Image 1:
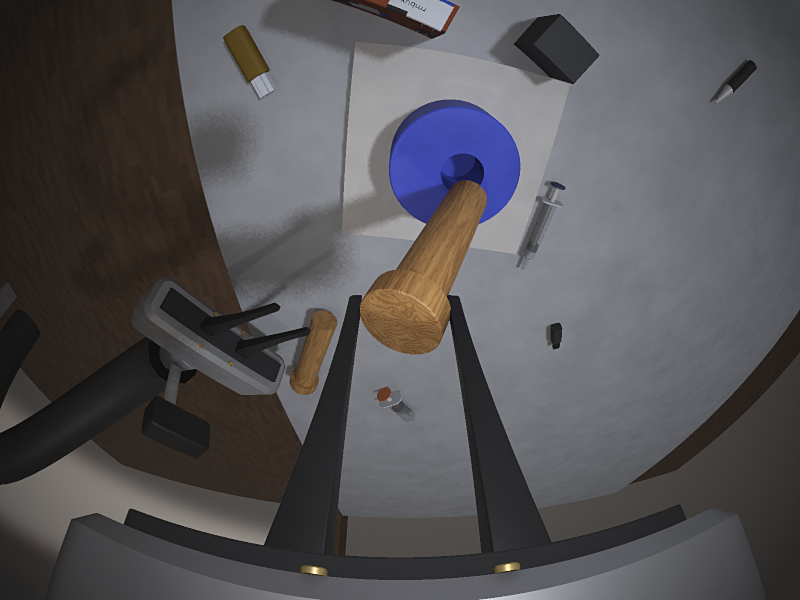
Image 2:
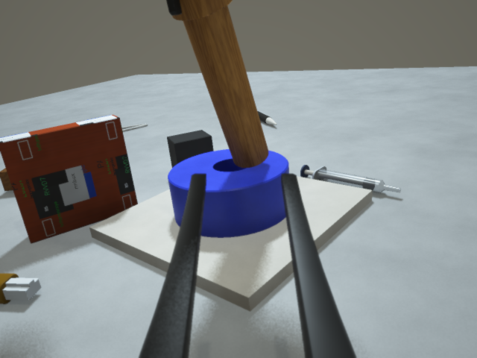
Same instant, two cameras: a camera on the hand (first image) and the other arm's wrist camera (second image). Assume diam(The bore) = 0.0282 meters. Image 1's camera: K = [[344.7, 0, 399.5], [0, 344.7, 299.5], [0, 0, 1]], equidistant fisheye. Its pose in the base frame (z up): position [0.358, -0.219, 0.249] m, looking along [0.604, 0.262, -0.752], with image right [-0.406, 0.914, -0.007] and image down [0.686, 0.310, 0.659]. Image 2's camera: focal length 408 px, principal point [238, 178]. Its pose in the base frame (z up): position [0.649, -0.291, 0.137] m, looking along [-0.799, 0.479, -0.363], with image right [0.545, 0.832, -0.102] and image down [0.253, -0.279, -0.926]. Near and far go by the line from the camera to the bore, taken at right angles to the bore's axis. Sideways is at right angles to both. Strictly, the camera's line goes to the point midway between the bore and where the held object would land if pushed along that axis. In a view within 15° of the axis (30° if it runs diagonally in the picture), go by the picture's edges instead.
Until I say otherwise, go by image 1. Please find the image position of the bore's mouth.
[462, 174]
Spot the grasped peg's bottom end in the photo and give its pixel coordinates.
[467, 198]
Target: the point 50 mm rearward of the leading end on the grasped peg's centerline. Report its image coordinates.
[446, 236]
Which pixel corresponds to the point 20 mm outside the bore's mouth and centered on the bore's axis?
[467, 185]
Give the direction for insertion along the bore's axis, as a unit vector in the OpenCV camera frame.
[0.01, -0.66, 0.75]
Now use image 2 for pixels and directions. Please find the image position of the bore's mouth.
[232, 164]
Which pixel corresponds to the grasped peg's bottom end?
[250, 155]
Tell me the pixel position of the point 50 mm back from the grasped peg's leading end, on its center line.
[231, 93]
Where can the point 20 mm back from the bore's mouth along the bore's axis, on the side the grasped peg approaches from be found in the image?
[229, 137]
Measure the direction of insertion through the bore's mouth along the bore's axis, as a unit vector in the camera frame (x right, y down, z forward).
[0.10, 0.93, 0.36]
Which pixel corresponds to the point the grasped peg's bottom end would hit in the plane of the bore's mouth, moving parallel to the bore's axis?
[251, 165]
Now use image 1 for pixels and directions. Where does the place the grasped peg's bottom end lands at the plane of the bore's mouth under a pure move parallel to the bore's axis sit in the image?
[465, 194]
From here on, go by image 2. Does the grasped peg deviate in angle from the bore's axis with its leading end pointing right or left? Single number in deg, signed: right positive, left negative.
10
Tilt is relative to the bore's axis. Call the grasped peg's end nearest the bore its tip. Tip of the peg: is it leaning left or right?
Right.
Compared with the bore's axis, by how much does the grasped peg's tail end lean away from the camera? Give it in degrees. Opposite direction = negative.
-19
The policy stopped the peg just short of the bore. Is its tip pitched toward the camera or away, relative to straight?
Its tip is pitched away from the camera.
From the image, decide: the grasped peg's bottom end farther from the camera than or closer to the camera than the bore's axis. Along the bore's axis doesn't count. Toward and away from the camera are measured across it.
closer
